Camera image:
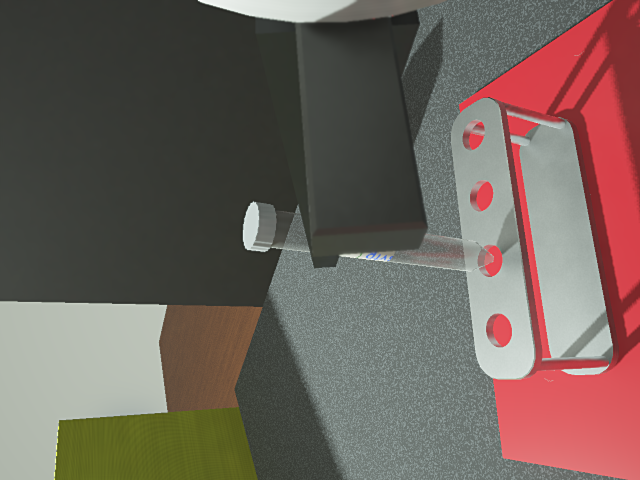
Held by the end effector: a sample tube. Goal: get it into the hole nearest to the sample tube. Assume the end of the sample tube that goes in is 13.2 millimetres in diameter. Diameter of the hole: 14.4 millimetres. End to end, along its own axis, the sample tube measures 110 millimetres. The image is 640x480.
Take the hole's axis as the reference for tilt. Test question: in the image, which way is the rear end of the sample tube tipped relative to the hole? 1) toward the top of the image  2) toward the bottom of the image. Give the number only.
1
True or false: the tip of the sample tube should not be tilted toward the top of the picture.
False
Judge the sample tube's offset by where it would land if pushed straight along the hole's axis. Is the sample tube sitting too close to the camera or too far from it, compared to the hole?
Too close
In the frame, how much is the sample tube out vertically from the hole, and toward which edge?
0.8 mm, toward the top edge
